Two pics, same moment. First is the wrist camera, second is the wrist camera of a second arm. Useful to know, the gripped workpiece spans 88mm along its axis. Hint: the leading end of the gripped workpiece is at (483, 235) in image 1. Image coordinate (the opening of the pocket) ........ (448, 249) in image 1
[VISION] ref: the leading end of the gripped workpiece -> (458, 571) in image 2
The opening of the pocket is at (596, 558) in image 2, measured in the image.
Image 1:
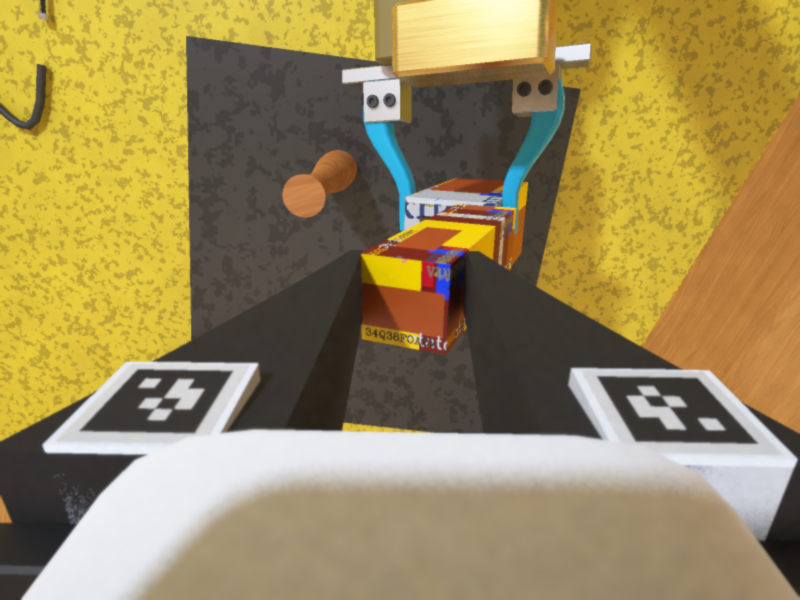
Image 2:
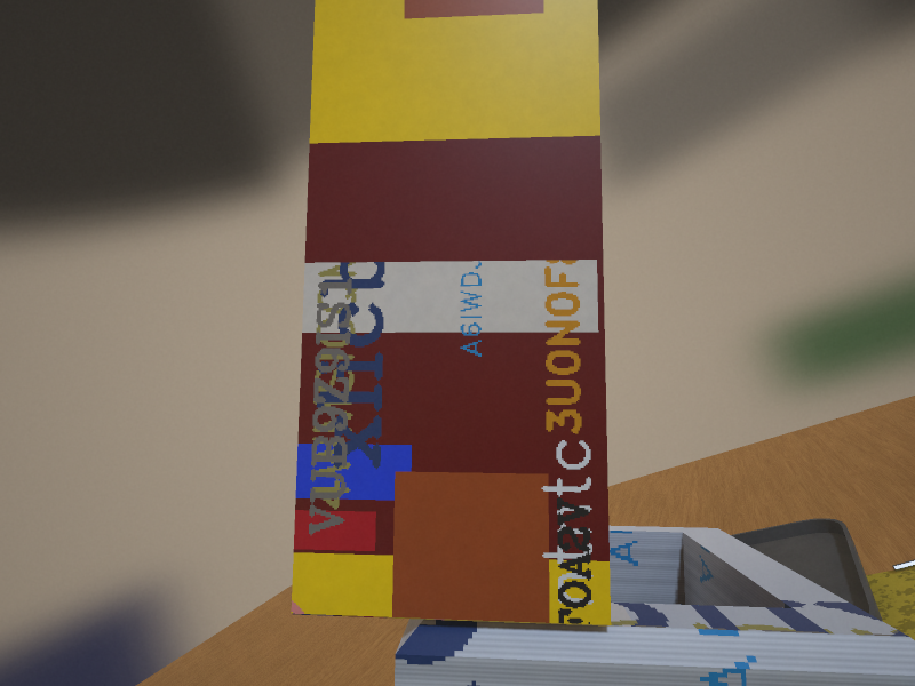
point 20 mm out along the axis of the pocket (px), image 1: (433, 261)
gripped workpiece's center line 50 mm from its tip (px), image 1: (447, 266)
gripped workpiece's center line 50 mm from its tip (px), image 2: (462, 88)
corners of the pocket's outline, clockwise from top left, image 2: (476, 527), (682, 532), (792, 608), (465, 597)
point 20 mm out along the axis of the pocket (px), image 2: (592, 374)
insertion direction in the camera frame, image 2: [-0.01, 0.99, -0.11]
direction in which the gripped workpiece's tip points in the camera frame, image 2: [-0.01, 0.99, -0.11]
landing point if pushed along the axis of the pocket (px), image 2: (458, 575)
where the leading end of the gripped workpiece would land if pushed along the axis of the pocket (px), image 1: (483, 235)

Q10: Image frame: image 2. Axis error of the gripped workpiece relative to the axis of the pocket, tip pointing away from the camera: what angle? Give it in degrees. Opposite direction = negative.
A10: 0

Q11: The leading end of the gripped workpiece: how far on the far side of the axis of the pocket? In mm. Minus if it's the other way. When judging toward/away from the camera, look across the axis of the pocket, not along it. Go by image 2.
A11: -8

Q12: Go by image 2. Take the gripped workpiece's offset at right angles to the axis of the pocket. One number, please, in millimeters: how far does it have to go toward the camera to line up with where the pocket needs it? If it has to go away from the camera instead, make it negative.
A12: -8 mm

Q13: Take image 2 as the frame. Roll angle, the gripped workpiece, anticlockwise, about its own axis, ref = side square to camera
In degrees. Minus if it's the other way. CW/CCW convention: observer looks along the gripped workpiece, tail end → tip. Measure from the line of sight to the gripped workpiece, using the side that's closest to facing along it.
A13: -4

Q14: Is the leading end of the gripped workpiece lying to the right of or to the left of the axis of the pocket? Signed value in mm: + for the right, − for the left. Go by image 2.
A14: -14

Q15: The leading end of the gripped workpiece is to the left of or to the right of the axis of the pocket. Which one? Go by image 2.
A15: left

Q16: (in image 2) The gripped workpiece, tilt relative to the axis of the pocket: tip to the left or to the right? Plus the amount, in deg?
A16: 0°

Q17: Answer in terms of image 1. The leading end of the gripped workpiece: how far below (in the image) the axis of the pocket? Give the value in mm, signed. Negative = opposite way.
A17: -7

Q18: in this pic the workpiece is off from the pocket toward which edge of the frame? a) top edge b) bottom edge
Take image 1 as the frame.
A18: a
